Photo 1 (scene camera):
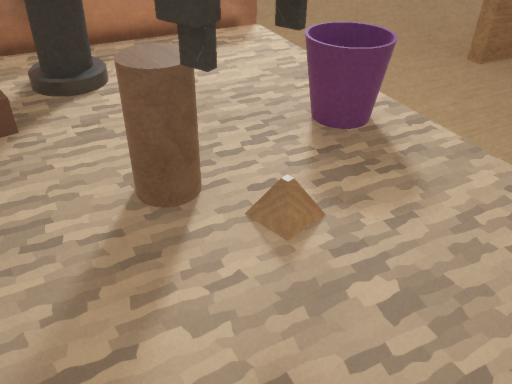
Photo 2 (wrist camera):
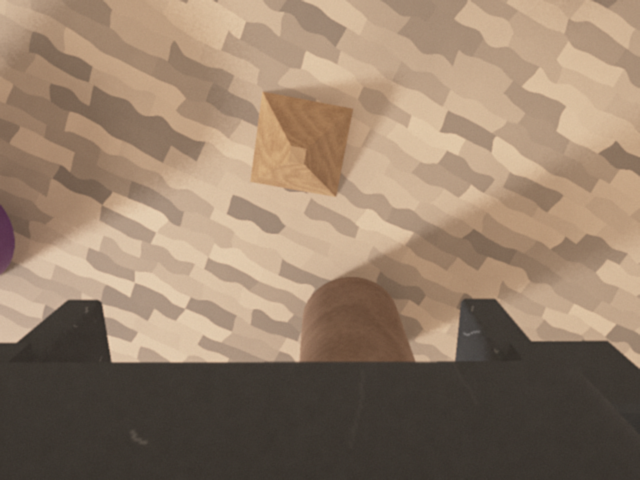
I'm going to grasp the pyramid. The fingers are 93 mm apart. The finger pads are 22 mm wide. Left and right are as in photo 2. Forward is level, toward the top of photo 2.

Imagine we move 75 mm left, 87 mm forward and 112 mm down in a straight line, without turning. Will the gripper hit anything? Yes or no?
No
